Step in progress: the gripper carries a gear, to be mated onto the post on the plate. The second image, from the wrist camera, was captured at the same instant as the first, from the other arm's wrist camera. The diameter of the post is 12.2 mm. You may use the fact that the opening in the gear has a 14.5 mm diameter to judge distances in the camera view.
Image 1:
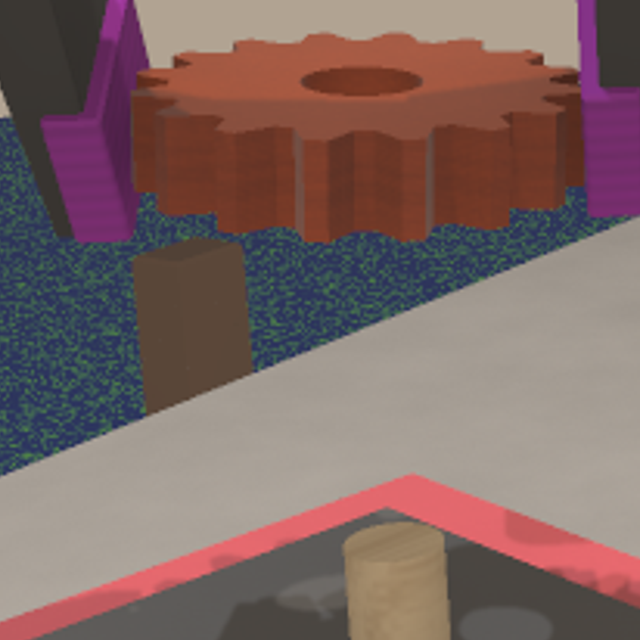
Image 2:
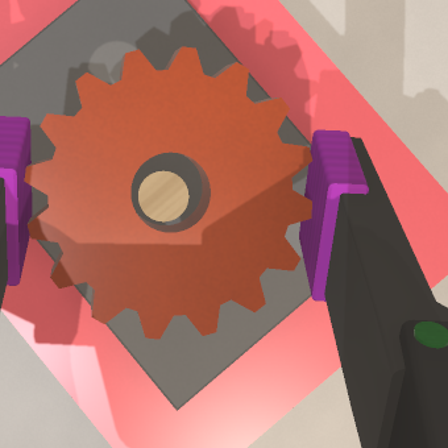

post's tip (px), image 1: x=393, y=542
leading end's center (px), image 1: x=362, y=173
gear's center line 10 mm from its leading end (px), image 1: x=361, y=91
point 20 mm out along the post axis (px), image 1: x=382, y=384
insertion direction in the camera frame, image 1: [0.05, 0.98, 0.19]
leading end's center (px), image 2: x=164, y=187
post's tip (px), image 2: x=163, y=196
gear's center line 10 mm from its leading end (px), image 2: x=170, y=191
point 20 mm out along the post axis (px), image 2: x=165, y=198
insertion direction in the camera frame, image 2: [0.03, 0.08, 1.00]
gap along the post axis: 45 mm
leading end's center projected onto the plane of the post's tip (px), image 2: x=160, y=185
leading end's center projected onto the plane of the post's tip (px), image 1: x=388, y=534
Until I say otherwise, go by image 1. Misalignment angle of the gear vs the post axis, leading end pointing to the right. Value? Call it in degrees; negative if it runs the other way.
-4
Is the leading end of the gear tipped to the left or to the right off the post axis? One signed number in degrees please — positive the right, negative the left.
-4
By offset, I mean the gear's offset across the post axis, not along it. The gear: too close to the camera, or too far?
Too far
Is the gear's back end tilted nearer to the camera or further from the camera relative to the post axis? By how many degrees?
nearer, 4 deg
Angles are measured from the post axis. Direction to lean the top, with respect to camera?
Away from the camera.
